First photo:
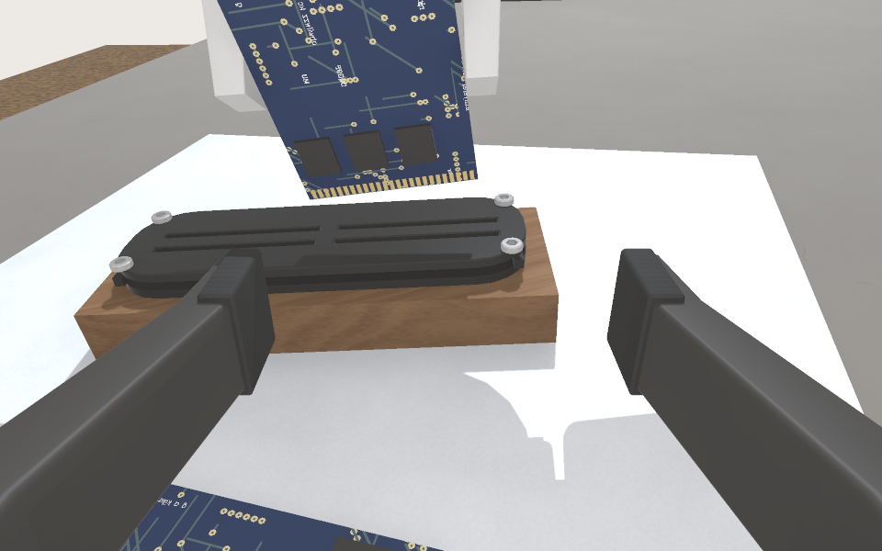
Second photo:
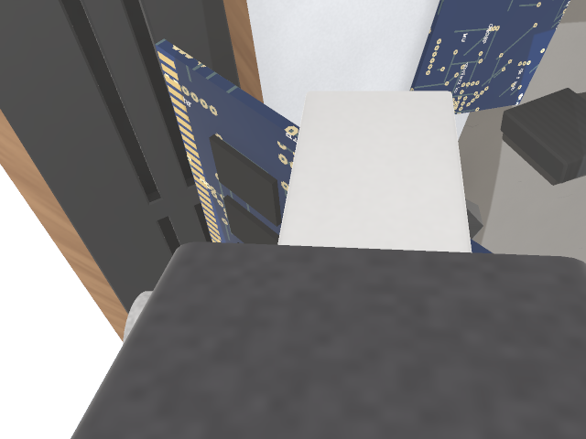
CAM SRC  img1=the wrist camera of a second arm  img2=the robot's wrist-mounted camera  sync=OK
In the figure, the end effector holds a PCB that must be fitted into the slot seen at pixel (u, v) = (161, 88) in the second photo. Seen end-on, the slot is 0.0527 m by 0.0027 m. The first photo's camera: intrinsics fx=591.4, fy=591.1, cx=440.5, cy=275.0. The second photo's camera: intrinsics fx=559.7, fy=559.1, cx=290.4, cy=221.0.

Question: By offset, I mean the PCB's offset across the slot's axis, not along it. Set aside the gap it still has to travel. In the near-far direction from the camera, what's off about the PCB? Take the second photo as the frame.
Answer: It's too far from the camera.
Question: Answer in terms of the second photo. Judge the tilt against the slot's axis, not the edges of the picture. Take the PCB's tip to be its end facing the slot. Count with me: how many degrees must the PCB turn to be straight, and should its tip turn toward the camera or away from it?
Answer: 8 degrees, away from the camera.
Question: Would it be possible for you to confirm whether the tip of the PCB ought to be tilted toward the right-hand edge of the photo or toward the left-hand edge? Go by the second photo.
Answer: It ought to be tilted toward the right-hand edge.
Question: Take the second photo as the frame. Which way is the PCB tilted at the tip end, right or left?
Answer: Left
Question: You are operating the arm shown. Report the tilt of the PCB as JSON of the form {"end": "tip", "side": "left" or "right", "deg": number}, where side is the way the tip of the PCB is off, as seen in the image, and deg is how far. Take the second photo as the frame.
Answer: {"end": "tip", "side": "left", "deg": 19}
